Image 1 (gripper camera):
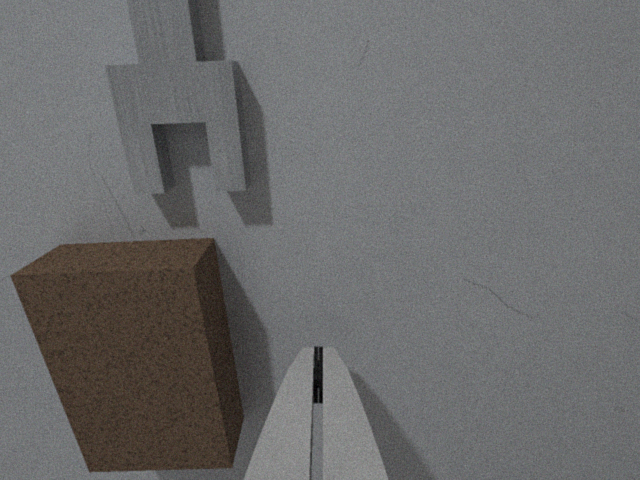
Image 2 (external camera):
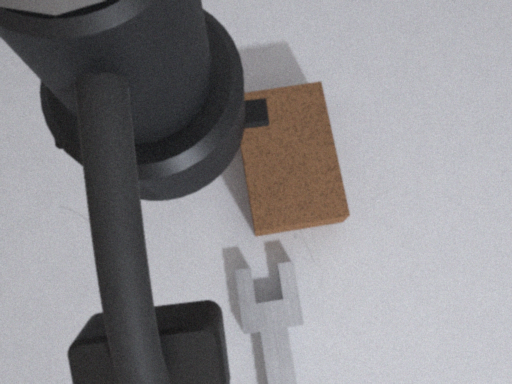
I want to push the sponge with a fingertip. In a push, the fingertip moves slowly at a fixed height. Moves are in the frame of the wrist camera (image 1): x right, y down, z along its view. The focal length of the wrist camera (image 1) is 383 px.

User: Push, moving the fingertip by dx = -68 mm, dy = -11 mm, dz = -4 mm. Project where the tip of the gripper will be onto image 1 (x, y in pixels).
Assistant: (143, 333)

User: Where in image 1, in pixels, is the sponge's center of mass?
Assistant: (149, 359)

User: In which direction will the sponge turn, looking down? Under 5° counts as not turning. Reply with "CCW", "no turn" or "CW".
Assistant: CCW

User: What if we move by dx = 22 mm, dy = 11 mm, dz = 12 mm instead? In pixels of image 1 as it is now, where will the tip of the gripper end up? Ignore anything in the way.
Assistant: (370, 375)

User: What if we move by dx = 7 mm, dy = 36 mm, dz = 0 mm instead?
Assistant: (337, 448)
